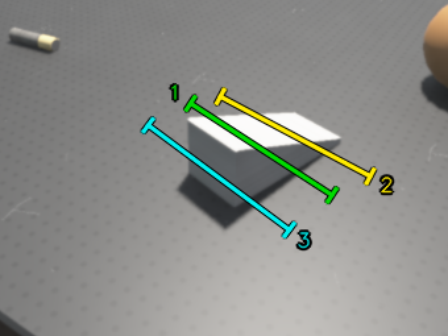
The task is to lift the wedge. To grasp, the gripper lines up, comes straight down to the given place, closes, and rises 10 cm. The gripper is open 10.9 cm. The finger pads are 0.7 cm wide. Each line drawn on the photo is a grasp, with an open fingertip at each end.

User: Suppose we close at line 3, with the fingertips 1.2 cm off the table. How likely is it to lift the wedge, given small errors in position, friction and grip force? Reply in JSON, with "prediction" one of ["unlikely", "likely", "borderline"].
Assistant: {"prediction": "likely"}
